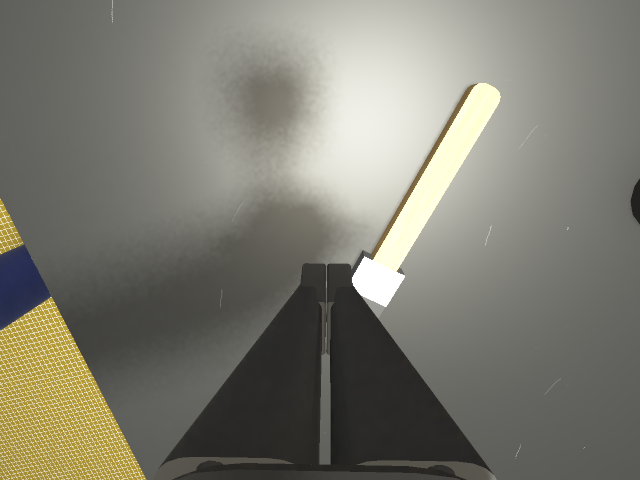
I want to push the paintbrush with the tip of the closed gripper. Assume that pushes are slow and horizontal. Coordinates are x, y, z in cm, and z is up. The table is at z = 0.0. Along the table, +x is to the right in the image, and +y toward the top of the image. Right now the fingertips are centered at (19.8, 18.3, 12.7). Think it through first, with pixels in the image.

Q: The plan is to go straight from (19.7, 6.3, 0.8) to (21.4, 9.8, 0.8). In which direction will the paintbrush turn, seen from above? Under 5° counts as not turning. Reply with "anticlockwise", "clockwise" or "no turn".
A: Center of mass: (393, 245)
Path: (323, 366) to (348, 324)
The line of the push goes through the center of mass.
That leaves almost no lever to turn it.
Answer: no turn
